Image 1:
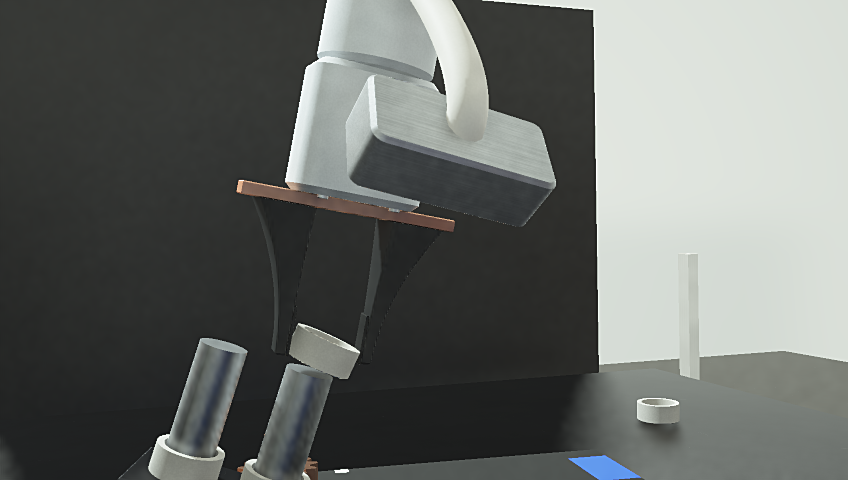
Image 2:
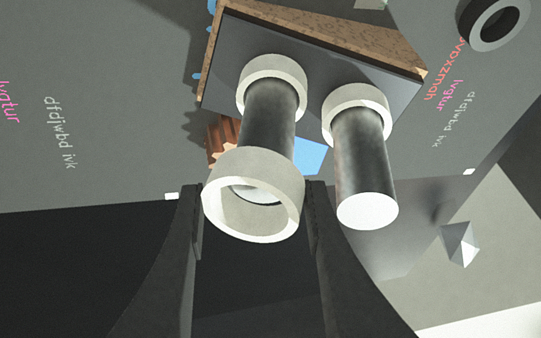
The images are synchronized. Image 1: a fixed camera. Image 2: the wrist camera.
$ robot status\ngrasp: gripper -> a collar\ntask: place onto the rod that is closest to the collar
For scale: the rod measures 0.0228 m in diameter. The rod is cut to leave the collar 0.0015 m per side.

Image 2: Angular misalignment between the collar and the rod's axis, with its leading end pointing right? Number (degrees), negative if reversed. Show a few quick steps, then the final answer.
Leading end at [259, 181]
10 mm back along its center line: [251, 203]
If it were straight, that would be at [256, 204]
The difference has a component of 4.4 px left
At about 3.1 px/mm, that's 4.4 / 3.1 = 1.4 mm
Its tail end leans asin(1.4 / 10) = 8° that way, so its leading end points right
So: 8

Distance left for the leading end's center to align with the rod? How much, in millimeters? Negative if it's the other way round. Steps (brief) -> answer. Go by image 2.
Leading end at [259, 181], rod at [261, 183]
Gap along the axis ≈ 5.2 mm
Pushed straight on, it lands at [260, 170]
Its miss has a component of 2.3 px left
Scale that way ≈ 2.81 px/mm
Offset = 2.3 / 2.81 = 0.8 mm
So: -0.8

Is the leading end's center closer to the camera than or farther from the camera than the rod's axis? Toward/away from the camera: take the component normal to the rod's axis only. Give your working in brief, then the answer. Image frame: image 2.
Image 2: leading end at [259, 181], rod at [261, 183]
Image 1: leading end at [316, 364], rod at [310, 371]
Let g be the gap along the axis, d the offset away from image 2's camera, and s the offset to the right in image 2
s ≈ -0.8 mm
In image 2 it looks -0.5 mm out along the axis: 0.74 g + 0.67 d = -0.5
In image 1 it looks 4.0 mm out along the axis: 0.98 g + 0.18 d - 0.03 s = 4.0
Solving: g = 5.3 mm, d = -6.6 mm
So: Closer
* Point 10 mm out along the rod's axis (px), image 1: [316, 351]
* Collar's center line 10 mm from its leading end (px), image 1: [325, 345]
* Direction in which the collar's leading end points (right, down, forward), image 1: [-0.42, 0.90, -0.07]
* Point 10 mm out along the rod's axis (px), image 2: [258, 204]
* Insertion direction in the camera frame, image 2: [0.07, -0.71, 0.70]
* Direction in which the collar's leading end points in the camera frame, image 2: [0.21, -0.70, 0.69]
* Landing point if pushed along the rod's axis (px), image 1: [313, 375]

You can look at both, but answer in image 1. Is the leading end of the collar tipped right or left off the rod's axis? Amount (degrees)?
8 degrees left
